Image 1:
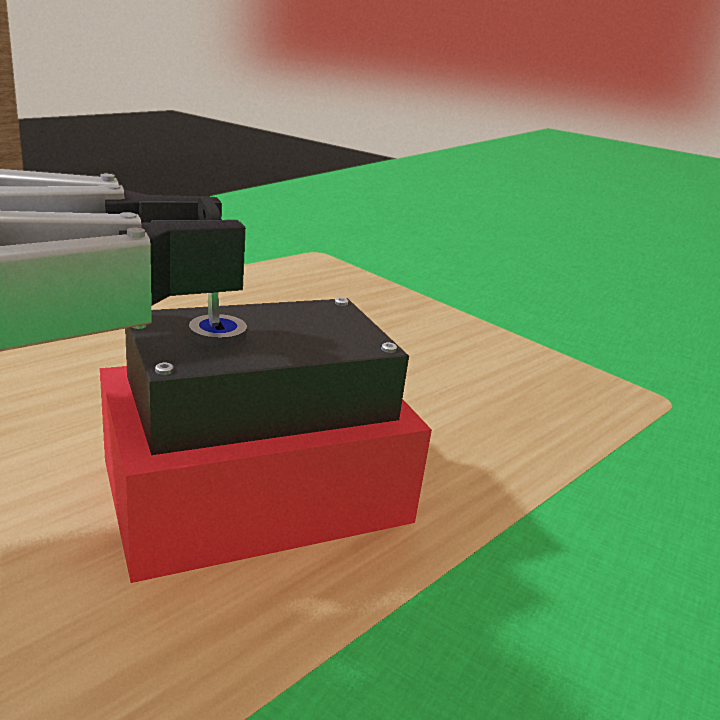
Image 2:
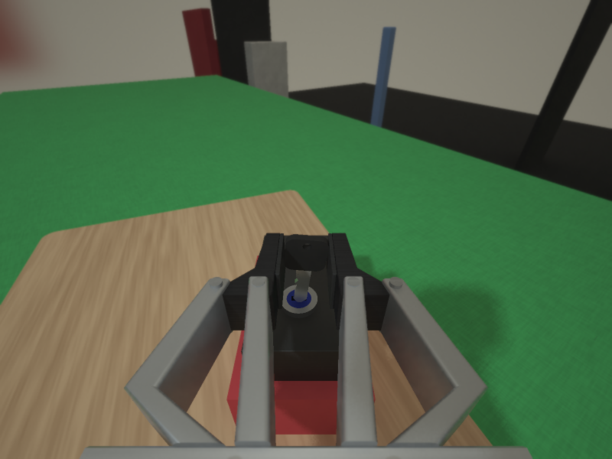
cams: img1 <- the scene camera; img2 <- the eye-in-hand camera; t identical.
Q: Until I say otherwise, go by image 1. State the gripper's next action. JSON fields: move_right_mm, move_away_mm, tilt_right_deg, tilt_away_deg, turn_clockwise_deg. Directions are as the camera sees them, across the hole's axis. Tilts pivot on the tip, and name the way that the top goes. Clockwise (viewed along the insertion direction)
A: {"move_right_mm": 1.5, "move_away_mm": 0.5, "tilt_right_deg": 3, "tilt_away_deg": 7, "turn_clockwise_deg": 0}
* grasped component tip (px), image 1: (213, 324)
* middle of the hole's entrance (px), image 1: (218, 325)
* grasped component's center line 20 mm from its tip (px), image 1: (211, 273)
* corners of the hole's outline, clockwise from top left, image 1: (211, 321), (219, 320), (225, 329), (216, 330)
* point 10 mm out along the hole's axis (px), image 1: (218, 298)
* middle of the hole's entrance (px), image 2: (299, 298)
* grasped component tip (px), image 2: (299, 300)
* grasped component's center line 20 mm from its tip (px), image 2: (302, 275)
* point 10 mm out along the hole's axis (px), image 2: (298, 285)
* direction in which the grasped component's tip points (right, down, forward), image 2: [-0.10, 0.76, 0.64]
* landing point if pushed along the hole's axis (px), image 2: (299, 300)
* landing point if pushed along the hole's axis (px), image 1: (213, 325)
